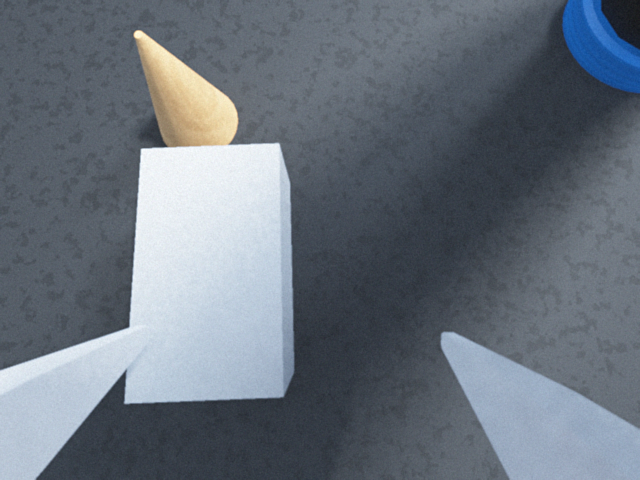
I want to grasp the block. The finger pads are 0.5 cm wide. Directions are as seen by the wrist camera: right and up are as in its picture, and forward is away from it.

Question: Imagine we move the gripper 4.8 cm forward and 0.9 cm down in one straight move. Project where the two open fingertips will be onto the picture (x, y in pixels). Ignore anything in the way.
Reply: (199, 323) and (407, 328)

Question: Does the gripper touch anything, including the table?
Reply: Yes.

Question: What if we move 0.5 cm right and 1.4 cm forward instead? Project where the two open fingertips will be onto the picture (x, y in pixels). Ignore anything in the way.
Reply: (180, 322) and (442, 328)

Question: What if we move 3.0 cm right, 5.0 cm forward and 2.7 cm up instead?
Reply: (257, 252) and (463, 256)

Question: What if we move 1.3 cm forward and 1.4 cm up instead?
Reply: (166, 288) and (429, 294)

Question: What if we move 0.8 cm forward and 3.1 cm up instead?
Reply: (160, 245) and (433, 250)

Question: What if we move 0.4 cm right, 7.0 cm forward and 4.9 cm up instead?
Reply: (218, 212) and (403, 216)
